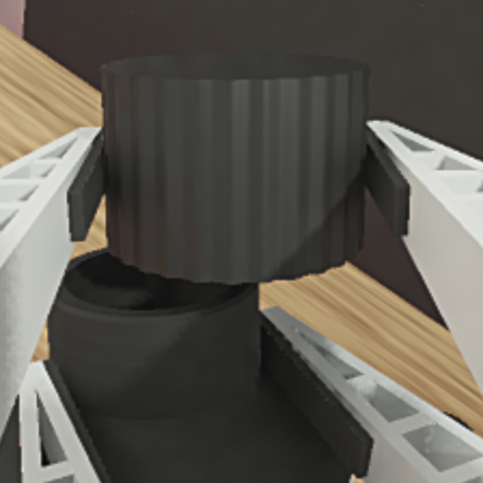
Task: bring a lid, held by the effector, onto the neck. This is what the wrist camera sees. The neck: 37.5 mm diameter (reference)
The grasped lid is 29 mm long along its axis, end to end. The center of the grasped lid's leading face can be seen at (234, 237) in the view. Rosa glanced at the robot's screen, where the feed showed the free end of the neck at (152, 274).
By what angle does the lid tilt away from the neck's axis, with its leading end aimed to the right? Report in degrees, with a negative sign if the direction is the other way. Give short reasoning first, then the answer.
Leading end at (234, 237)
20 mm back along its center line: (234, 121)
If it were straight, that would be at (232, 121)
The difference has a component of 2.2 px to the right
At about 6.11 px/mm, that's 2.2 / 6.11 = 0.4 mm
Its rear end leans asin(0.4 / 20) = 1° that way, so its leading end points to the left
Answer: -1

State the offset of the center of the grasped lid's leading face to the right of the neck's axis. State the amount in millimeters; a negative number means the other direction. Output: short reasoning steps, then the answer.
Leading end at (234, 237), neck at (152, 274)
Gap along the axis ≈ 7.7 mm
Pushed straight on, it lands at (235, 280)
Its miss has a component of 82.3 px to the right
Scale that way ≈ 5.78 px/mm
Offset = 82.3 / 5.78 = 14.2 mm
Answer: +14.2

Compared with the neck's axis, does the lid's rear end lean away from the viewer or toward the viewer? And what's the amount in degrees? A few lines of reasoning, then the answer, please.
Leading end at (234, 237)
20 mm back along its center line: (234, 121)
If it were straight, that would be at (232, 121)
The difference has a component of 0.3 px away from the viewer
At about 1.18 px/mm, that's 0.3 / 1.18 = 0.3 mm
Its rear end leans asin(0.3 / 20) = 1° that way, so its leading end points toward the viewer
Answer: 1° away

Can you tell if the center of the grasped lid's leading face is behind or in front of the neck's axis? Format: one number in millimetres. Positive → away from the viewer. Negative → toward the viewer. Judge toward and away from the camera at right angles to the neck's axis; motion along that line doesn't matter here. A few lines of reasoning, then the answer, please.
Leading end at (234, 237), neck at (152, 274)
Gap along the axis ≈ 7.7 mm
Pushed straight on, it lands at (235, 280)
Its miss has a component of 8.8 px toward the viewer
Scale that way ≈ 2.14 px/mm
Offset = 8.8 / 2.14 = 4.1 mm
Answer: -4.1

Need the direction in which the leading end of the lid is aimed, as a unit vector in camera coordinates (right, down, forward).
[0.01, 0.98, 0.21]
